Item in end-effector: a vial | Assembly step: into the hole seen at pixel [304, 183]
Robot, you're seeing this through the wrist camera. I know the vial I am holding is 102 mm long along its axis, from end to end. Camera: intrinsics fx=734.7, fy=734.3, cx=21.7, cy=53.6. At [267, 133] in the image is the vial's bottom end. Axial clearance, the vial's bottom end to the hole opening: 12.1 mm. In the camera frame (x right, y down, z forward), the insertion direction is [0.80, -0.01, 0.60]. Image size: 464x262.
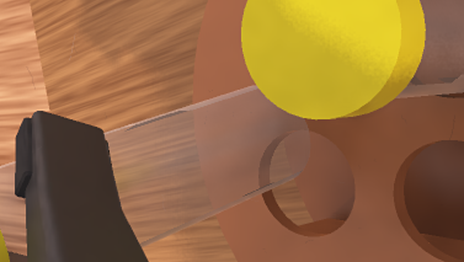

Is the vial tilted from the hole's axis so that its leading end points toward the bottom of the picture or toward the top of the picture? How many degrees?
up, 9 degrees
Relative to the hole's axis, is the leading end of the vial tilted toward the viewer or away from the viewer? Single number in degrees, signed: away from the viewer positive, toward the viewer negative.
-5
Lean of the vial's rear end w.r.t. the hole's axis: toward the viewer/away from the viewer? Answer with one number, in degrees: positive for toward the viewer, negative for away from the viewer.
-5
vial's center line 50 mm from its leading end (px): [130, 186]
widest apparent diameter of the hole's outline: 110 px
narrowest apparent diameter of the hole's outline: 92 px
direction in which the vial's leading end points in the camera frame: [0.81, -0.18, 0.56]
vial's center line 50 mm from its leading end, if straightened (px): [134, 149]
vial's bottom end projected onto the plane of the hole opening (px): [294, 130]
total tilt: 10 degrees
